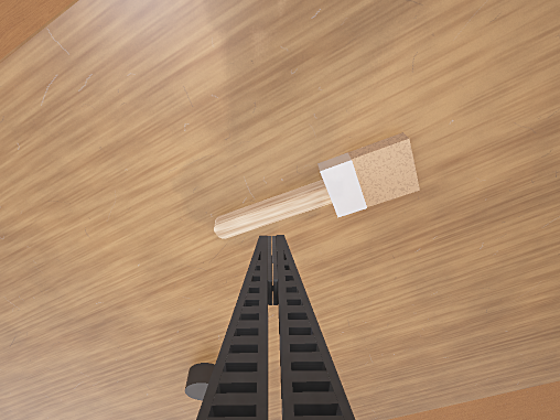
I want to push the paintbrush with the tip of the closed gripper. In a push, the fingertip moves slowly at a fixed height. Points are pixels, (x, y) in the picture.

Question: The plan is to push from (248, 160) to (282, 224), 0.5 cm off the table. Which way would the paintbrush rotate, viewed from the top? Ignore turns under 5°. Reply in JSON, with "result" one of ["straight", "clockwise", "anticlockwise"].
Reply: {"result": "anticlockwise"}
